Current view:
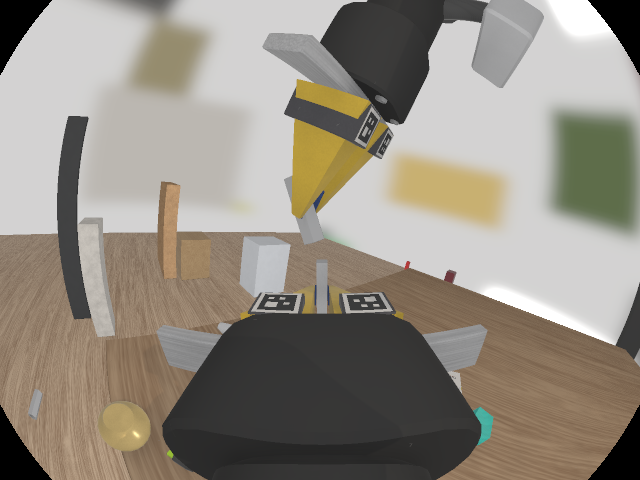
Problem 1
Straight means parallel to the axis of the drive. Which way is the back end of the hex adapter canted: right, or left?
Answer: It's canted left.
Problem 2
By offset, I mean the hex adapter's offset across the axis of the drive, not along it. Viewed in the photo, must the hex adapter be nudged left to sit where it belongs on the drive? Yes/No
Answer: No
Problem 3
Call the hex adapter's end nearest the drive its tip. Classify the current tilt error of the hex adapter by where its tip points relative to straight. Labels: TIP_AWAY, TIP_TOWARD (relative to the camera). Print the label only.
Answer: TIP_TOWARD
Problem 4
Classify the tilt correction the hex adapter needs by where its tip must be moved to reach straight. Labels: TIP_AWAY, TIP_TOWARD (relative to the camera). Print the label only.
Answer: TIP_AWAY
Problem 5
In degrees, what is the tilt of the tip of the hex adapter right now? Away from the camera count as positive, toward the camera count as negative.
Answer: -7°
